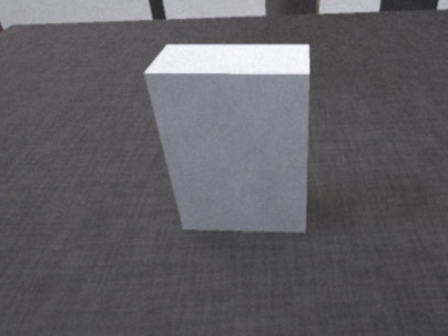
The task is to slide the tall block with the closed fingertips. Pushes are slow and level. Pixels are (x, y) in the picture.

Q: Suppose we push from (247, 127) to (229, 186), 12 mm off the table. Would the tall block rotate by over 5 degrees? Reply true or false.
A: true
